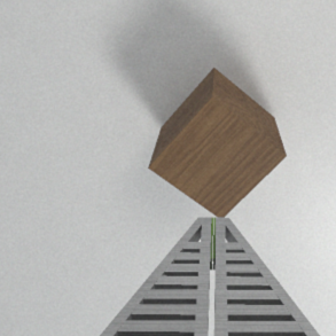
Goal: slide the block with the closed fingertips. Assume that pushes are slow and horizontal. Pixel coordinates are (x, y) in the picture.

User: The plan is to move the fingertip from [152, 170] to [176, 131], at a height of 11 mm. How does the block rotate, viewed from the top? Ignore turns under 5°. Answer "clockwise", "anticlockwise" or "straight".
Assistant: clockwise
